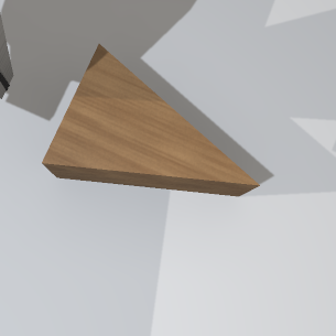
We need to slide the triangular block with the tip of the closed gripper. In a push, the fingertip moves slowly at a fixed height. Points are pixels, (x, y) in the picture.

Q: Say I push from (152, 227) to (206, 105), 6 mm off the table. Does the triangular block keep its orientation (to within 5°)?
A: No

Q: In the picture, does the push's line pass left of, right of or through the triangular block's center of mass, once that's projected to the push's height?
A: Right of it

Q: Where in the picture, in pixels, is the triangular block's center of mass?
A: (133, 140)
